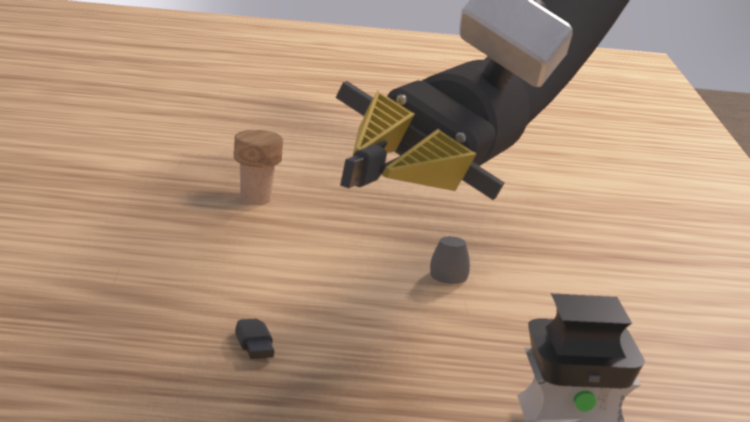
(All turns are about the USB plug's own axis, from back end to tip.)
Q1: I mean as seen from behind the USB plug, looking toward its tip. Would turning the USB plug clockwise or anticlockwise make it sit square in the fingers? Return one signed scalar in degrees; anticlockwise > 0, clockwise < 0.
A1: 16
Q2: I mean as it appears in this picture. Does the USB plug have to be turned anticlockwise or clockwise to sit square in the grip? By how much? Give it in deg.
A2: 16° clockwise
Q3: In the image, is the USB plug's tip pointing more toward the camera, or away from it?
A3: toward
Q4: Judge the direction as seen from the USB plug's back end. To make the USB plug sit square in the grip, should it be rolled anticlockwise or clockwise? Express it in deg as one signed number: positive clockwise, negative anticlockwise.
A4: -16
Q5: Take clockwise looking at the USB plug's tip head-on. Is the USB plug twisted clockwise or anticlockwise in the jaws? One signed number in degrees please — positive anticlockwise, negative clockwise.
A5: 16
